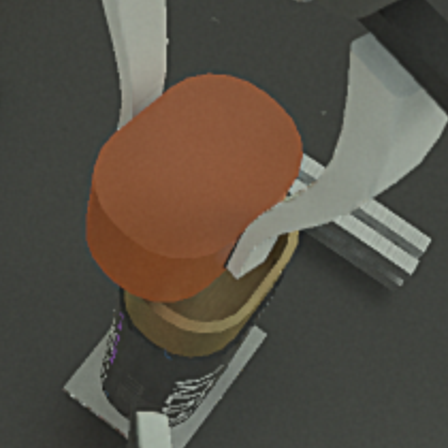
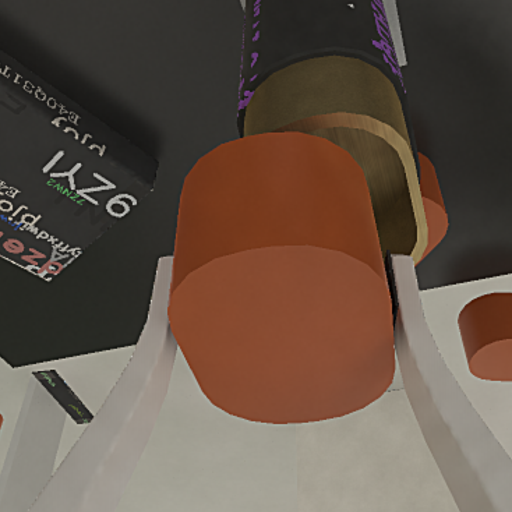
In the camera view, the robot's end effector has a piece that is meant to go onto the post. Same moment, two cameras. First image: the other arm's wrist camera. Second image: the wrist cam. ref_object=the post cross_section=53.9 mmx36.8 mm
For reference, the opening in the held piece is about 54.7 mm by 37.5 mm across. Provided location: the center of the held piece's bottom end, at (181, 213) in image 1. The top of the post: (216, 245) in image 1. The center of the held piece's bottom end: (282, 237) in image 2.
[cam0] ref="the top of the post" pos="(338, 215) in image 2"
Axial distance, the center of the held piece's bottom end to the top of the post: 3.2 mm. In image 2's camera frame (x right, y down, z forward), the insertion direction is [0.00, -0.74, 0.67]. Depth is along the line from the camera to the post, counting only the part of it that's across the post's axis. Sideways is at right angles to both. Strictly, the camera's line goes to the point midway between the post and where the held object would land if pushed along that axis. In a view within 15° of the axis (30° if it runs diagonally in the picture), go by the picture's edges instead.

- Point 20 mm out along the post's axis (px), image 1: (230, 214)
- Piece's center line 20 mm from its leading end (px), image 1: (194, 180)
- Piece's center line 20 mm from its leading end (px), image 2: (286, 307)
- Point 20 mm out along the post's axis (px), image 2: (345, 283)
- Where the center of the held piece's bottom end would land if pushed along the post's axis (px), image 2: (282, 227)
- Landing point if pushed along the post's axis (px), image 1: (179, 218)

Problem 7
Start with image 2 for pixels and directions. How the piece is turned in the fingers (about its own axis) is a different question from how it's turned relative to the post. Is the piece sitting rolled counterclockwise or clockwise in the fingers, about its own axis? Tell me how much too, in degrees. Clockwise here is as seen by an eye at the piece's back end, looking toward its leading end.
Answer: 9° counterclockwise

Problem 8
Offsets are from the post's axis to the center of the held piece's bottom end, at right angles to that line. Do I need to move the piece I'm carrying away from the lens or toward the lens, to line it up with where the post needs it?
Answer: I need to move it toward the lens.

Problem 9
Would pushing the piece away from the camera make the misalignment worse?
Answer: Yes

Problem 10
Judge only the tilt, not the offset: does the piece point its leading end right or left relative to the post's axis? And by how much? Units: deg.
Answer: 2° left

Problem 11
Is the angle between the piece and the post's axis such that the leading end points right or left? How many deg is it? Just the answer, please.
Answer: 2° left

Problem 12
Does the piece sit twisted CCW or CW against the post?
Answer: It sits twisted 8° CW.

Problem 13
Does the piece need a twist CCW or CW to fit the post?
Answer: It needs an 8° twist CCW.

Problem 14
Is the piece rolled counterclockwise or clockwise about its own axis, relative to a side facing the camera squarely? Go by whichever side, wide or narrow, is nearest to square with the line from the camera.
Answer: Counterclockwise

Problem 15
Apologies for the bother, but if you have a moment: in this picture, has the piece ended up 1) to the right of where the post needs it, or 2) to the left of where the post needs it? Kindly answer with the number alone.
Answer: 2

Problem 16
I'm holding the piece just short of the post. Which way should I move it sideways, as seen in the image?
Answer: Right.

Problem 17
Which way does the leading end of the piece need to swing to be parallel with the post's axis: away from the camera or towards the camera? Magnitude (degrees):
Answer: 0°
